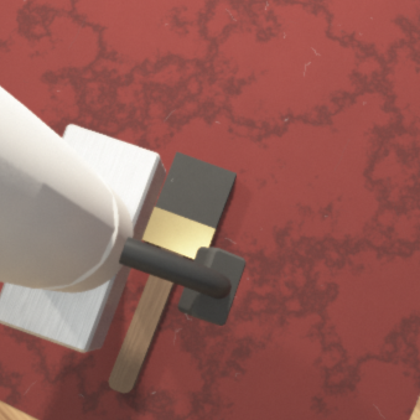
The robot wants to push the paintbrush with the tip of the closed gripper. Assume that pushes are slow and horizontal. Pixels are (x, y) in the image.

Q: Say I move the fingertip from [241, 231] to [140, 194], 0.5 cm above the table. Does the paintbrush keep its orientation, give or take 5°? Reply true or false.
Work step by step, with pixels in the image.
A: In the image, it goes mostly left.
The center of mass is at [173, 251].
The push's line passes above the center of mass.
Pushing left, above the center of mass, turns it counterclockwise.
Answer: false
